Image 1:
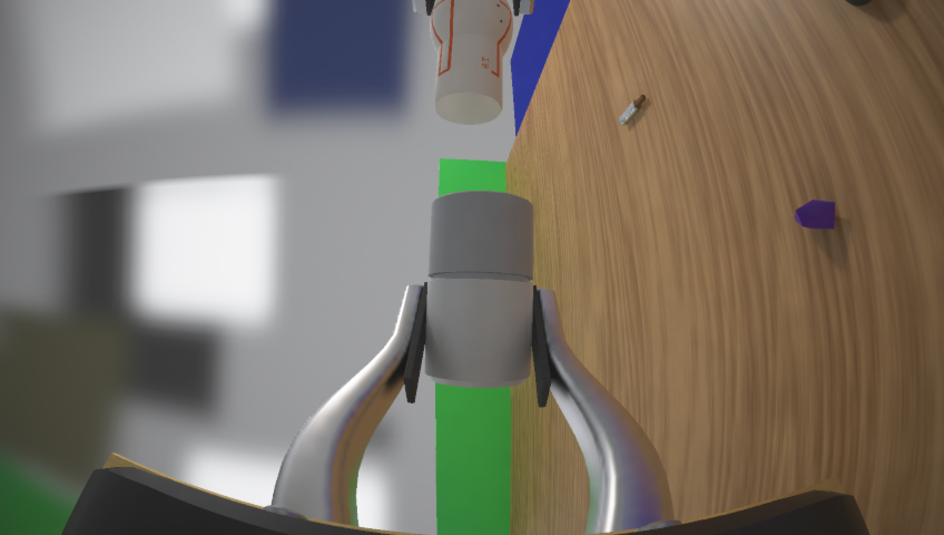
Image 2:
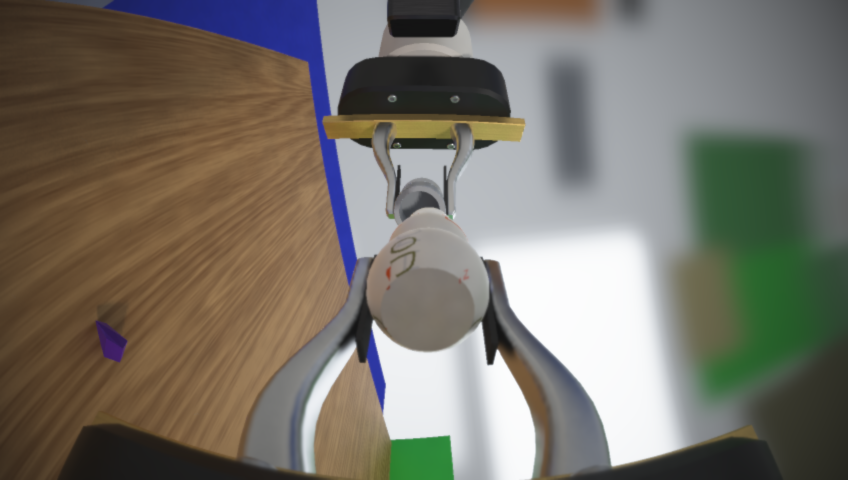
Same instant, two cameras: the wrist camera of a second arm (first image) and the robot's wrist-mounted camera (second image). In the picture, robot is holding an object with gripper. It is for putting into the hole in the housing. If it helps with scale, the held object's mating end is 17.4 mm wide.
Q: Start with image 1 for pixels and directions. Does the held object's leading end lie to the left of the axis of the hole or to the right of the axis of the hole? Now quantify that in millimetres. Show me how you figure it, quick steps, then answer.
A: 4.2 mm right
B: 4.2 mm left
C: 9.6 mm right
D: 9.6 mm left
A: Tip at (467, 109), hole at (482, 206)
Gap along the axis ≈ 26.0 mm
Pushed straight in, it lands at (463, 208)
Its miss has a component of 18.7 px to the left
Scale that way ≈ 4.42 px/mm
Offset = 18.7 / 4.42 = 4.2 mm
Answer: B

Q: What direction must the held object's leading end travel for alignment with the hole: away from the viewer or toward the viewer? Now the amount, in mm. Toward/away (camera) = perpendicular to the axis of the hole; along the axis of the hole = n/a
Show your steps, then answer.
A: Tip at (467, 109), hole at (482, 206)
Gap along the axis ≈ 26.0 mm
Pushed straight in, it lands at (463, 208)
Its miss has a component of 2.9 px away from the viewer
Scale that way ≈ 1.23 px/mm
Offset = 2.9 / 1.23 = 2.4 mm
Answer: 2.4 mm toward
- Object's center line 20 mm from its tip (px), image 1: (470, 48)
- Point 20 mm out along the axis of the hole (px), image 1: (484, 126)
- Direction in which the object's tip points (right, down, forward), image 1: [-0.03, 0.99, -0.13]
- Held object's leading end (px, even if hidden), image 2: (429, 230)
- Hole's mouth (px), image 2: (419, 211)
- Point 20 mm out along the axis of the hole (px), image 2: (417, 220)
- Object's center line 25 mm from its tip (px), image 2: (428, 250)
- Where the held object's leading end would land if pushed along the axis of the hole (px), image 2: (429, 216)

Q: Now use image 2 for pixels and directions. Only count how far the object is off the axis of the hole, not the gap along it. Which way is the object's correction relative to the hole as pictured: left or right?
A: Left
